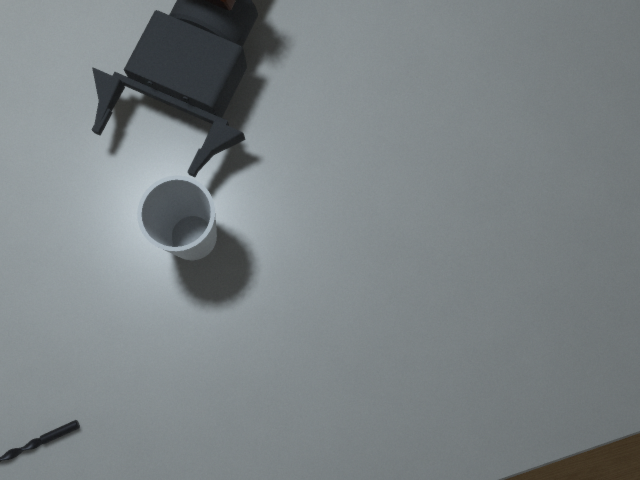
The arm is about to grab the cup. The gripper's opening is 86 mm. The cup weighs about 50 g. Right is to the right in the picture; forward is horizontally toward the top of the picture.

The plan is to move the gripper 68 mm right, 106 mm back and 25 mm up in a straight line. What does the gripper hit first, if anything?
The cup
